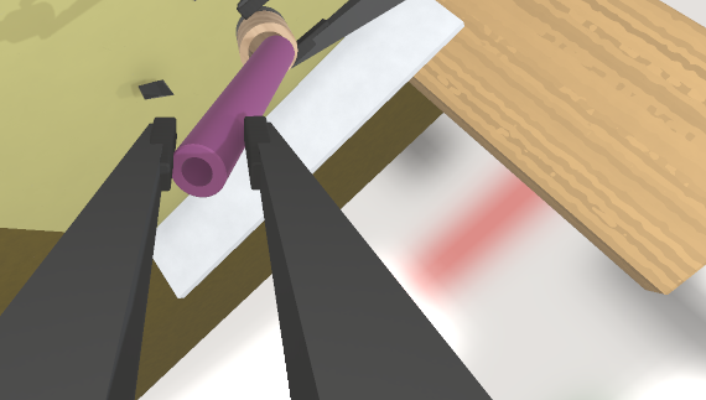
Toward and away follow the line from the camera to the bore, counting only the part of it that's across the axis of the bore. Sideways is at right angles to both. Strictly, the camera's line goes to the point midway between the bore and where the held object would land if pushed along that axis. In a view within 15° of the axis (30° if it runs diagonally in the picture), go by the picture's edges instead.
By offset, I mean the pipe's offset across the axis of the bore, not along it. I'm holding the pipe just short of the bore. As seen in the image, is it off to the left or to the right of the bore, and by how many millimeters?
To the right, 3.0 mm

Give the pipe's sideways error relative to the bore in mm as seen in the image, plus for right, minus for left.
+3.0 mm

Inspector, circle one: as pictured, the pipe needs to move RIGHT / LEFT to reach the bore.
Left

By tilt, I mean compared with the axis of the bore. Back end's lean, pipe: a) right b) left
b
